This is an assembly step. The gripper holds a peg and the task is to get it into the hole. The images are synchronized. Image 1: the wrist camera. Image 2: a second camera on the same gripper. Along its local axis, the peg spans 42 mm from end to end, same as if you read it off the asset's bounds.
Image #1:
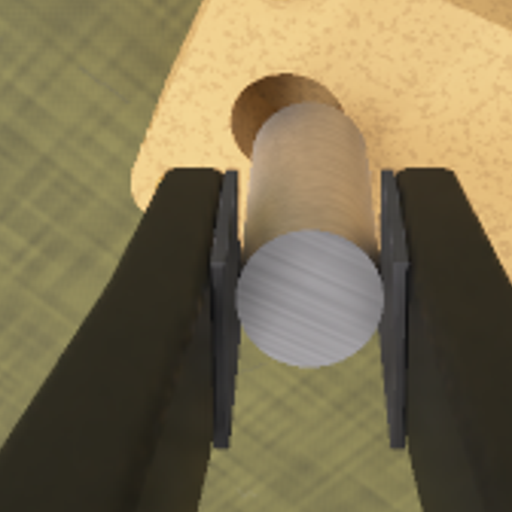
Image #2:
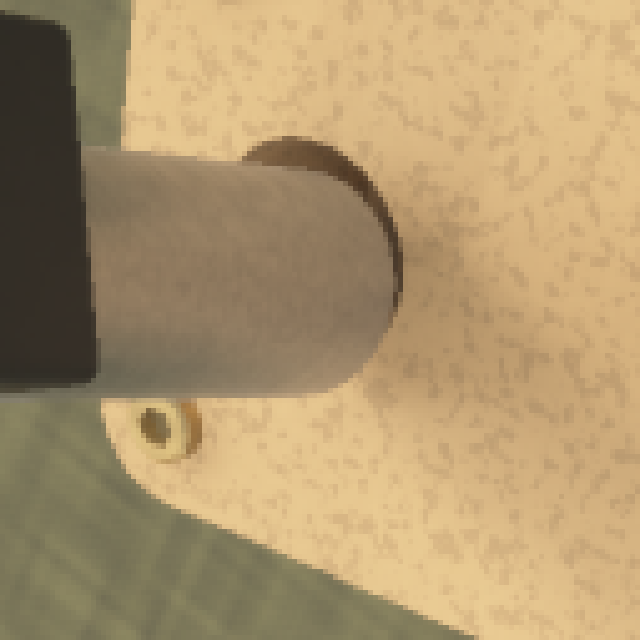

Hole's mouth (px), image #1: [288, 125]
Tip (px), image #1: [309, 158]
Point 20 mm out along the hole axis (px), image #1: [265, 223]
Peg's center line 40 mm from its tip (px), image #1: [309, 292]
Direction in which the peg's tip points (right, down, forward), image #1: [0.00, -0.35, 0.94]
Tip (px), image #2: [296, 283]
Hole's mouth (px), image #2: [308, 250]
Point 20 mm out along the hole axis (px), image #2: [51, 334]
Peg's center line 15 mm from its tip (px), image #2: [114, 274]
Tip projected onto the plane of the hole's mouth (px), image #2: [353, 264]
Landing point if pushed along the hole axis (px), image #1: [314, 135]
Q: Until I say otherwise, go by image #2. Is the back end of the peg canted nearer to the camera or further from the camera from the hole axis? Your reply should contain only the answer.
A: Nearer
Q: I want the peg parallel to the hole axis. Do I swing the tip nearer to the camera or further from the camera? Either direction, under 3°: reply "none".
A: Nearer
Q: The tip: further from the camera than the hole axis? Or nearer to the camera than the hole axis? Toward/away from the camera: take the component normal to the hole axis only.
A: Nearer
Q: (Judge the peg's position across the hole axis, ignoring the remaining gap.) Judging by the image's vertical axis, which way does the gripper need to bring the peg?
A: Up
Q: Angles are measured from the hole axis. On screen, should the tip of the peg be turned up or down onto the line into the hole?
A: up
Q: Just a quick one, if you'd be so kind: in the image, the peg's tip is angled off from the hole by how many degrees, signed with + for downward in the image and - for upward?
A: +13°
